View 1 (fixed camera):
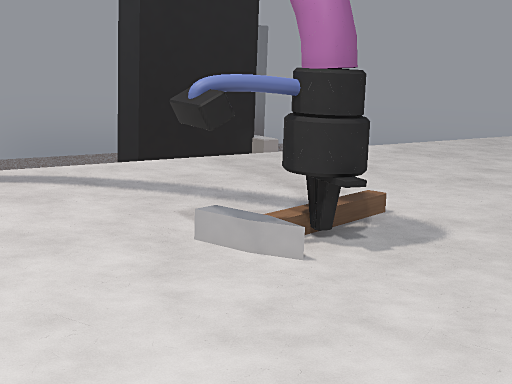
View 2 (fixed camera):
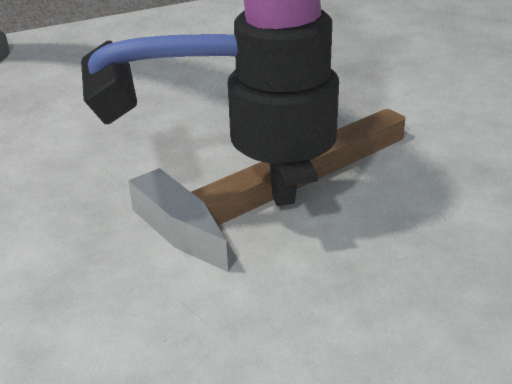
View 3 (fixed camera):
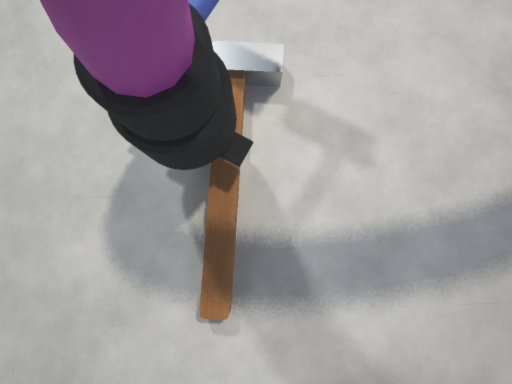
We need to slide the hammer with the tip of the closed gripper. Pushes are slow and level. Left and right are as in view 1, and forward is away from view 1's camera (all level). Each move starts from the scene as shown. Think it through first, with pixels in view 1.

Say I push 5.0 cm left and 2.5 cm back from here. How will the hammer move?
Center of mass: [253, 228]
Path: [320, 228] to [265, 233]
The line of the push goes through the center of mass.
The fingertip meets that side 65° from head-on, so it slides along it, and the force ends up right of the center of mass.
That turns it counterclockwise.
Answer: It slides, and turns counterclockwise by about 25° (seen from above).

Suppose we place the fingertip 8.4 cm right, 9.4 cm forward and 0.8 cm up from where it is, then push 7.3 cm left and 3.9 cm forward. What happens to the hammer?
Center of mass: [253, 228]
Path: [395, 203] to [320, 193]
Looking along the push, its line passes 17.8 cm right of the center of mass.
Pushing on the right turns it counterclockwise.
Answer: It slides, and turns counterclockwise by about 20° (seen from above).
